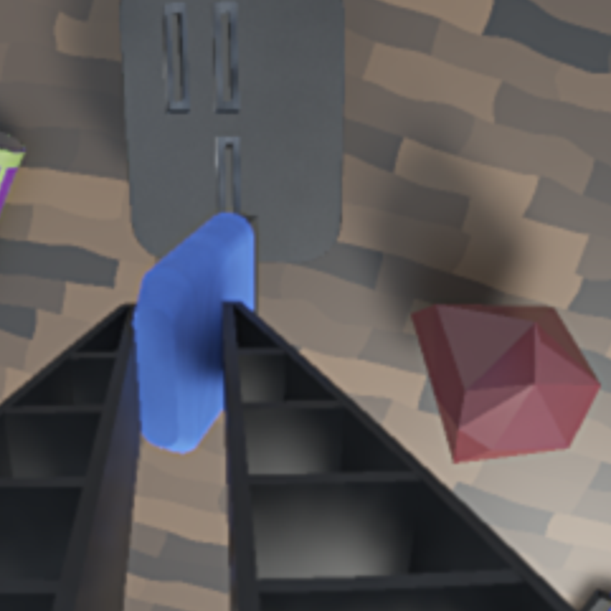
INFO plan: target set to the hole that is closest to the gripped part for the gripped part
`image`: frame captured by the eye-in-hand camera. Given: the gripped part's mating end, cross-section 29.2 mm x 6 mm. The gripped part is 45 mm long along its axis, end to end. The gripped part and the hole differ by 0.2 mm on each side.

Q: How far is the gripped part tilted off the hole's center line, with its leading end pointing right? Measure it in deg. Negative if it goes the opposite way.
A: 15

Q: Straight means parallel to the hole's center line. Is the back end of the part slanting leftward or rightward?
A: It slants leftward.

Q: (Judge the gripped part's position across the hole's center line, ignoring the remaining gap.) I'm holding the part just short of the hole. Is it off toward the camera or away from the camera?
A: It's off away from the camera.

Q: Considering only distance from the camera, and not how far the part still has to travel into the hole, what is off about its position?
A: It is too far from the camera

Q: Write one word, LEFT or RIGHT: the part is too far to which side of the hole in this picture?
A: RIGHT

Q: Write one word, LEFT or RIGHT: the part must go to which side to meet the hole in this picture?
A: LEFT

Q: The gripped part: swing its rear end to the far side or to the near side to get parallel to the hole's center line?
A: Near side

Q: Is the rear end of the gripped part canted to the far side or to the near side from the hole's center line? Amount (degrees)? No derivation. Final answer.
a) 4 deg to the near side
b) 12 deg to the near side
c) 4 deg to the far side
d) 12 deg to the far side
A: c

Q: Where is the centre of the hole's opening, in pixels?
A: (228, 190)

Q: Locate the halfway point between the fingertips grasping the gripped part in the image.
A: (182, 343)

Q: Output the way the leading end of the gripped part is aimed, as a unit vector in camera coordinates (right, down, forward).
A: [0.39, -0.48, 0.78]

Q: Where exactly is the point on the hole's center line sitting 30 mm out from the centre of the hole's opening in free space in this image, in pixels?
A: (220, 223)

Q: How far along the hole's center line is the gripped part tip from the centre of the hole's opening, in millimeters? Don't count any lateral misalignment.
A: Hard to tell at this size: roughly 54 to 79 mm. A closer look would settle it.

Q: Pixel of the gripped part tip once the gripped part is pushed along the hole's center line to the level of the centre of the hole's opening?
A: (255, 202)

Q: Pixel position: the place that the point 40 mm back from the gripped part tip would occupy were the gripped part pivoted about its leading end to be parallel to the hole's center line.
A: (232, 368)
